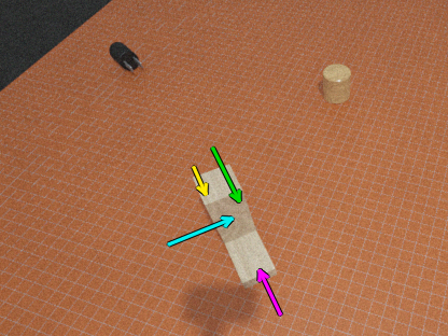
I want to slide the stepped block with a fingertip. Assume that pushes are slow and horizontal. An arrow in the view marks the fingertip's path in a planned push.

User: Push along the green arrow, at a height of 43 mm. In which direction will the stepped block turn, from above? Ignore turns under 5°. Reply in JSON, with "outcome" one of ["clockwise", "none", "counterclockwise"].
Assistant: {"outcome": "clockwise"}
